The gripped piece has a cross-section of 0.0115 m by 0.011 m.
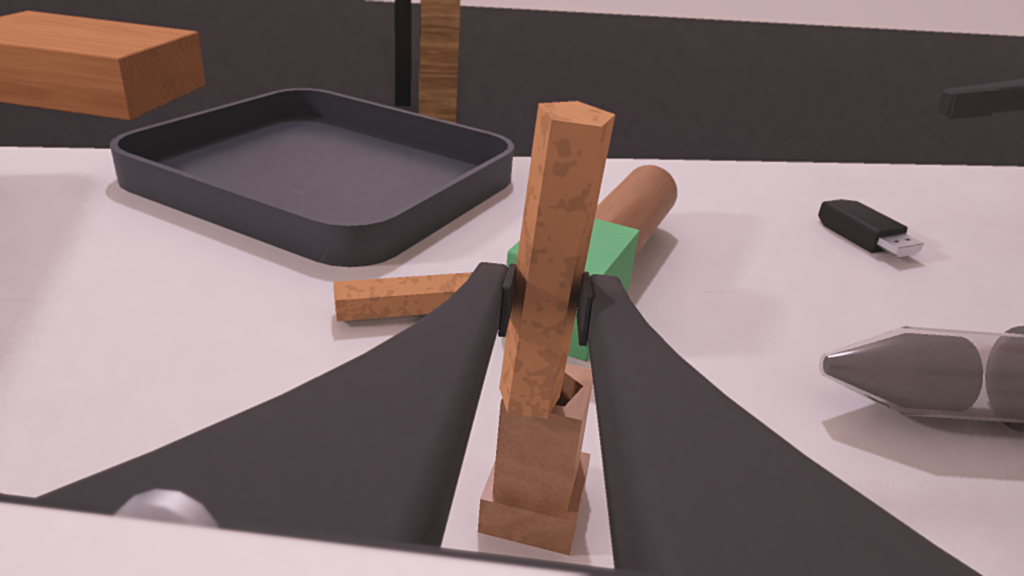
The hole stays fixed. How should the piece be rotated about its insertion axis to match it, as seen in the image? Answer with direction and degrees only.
clockwise 9 degrees

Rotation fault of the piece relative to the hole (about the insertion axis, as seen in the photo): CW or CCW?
CCW

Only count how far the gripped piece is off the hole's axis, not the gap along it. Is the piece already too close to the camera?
Yes

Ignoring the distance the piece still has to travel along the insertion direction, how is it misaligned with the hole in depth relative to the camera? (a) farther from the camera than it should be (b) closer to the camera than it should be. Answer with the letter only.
b

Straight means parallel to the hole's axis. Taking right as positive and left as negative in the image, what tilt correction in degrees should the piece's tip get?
2°

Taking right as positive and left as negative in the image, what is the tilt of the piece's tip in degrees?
-2°

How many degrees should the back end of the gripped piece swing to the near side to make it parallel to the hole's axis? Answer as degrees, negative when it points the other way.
0

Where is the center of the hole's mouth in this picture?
(549, 385)

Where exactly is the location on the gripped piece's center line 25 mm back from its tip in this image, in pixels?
(548, 283)

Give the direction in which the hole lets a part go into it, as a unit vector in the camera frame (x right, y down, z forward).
[-0.08, 0.86, 0.51]

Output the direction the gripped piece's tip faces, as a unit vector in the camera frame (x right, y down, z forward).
[-0.12, 0.85, 0.51]

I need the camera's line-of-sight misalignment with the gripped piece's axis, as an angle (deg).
51

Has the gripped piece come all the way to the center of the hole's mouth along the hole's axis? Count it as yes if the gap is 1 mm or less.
yes

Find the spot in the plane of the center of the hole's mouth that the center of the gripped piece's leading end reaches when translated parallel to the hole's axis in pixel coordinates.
(528, 400)
